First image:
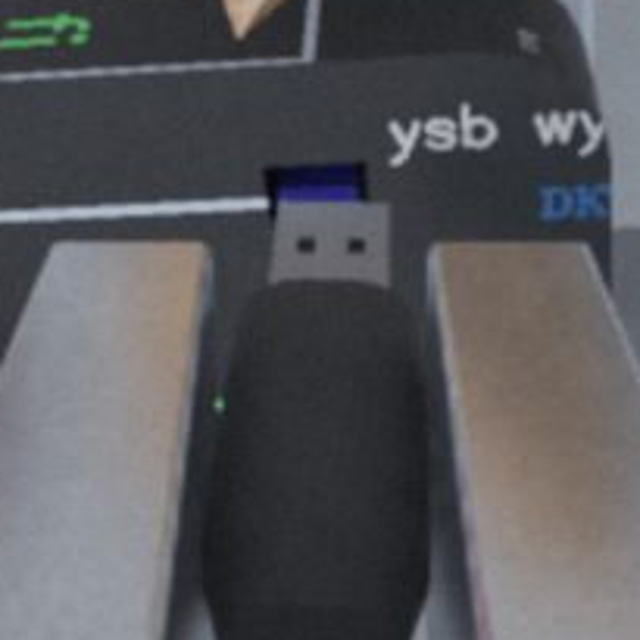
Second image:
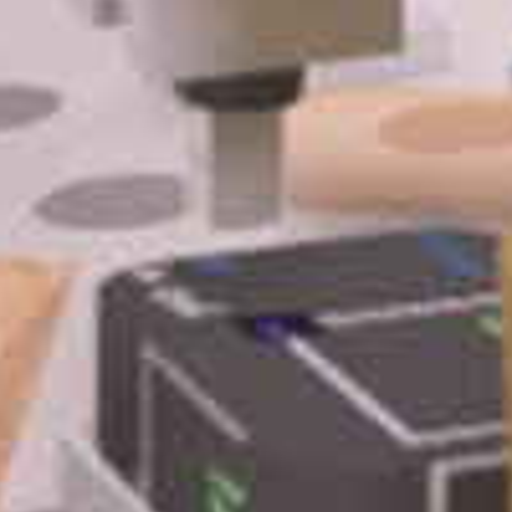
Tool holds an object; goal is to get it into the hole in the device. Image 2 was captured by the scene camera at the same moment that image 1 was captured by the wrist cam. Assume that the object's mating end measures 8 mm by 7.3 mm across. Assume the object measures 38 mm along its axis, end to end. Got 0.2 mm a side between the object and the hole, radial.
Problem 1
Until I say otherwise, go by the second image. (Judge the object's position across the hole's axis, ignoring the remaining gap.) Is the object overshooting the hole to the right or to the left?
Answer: left

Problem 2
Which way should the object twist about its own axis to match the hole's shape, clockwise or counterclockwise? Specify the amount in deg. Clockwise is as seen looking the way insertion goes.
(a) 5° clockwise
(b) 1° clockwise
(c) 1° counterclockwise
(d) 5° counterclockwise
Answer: d

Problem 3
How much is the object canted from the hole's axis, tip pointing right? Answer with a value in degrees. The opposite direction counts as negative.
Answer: 0

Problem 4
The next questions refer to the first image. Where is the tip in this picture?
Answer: [333, 240]

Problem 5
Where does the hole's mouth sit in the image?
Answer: [318, 204]

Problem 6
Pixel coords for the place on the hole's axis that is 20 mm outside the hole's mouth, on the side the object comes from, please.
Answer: [306, 361]

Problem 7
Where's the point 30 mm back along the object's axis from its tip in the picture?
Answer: [316, 544]

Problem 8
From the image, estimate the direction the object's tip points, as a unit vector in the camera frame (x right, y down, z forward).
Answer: [0.04, -0.50, 0.86]

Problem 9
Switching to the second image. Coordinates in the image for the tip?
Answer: [235, 217]

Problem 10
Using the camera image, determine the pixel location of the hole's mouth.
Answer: [279, 326]

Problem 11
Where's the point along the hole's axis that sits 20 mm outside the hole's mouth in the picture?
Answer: [282, 126]

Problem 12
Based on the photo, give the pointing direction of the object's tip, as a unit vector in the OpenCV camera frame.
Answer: [-0.07, 0.97, 0.23]

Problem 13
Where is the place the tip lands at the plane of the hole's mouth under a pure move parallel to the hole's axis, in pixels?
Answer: [234, 325]

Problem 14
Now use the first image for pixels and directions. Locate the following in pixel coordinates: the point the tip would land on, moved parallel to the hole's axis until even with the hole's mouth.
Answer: [338, 163]

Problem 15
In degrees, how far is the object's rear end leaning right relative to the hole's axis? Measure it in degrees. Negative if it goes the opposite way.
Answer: 0
